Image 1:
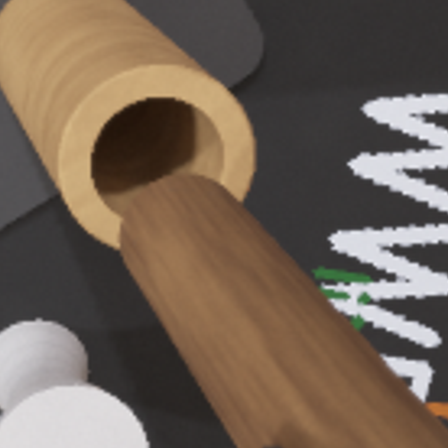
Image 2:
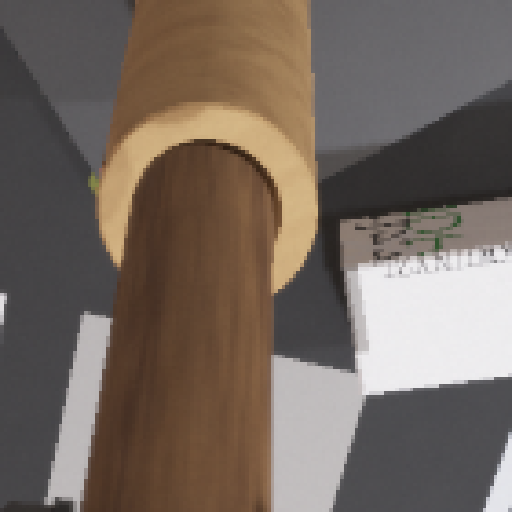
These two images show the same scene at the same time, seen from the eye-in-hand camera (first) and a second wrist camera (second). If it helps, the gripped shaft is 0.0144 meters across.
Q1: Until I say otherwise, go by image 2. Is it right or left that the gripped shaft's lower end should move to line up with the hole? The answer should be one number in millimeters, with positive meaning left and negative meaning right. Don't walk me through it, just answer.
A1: -0.5
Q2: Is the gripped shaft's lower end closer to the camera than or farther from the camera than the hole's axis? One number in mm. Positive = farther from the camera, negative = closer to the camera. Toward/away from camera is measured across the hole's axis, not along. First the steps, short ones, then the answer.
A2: Image 2: leading end at (202, 207), hole at (207, 212)
Image 1: leading end at (178, 229), hole at (157, 161)
Let g be the gap along the axis, d the offset away from image 2's camera, and s the offset to the right in image 2
s ≈ -0.5 mm
In image 2 it looks -0.5 mm out along the axis: 0.37 g + 0.93 d = -0.5
In image 1 it looks 7.5 mm out along the axis: 0.32 g - 0.71 d - 0.63 s = 7.5
Solving: g = 11.3 mm, d = -5.0 mm
=> -5.0
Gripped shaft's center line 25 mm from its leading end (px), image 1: (232, 300)
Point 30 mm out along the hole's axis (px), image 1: (216, 234)
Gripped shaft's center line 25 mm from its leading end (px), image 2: (193, 310)
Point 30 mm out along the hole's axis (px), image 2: (197, 332)
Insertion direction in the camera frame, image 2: [-0.03, -0.58, 0.82]
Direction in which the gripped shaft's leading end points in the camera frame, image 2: [-0.03, -0.58, 0.82]
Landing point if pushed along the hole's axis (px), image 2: (206, 166)
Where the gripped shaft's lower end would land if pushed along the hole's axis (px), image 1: (157, 202)
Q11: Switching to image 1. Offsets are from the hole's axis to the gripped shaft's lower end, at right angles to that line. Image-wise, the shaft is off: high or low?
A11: Low
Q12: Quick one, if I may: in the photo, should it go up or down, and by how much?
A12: Up, 5.0 mm
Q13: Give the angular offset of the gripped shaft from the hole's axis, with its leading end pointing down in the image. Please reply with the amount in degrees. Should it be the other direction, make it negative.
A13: 0
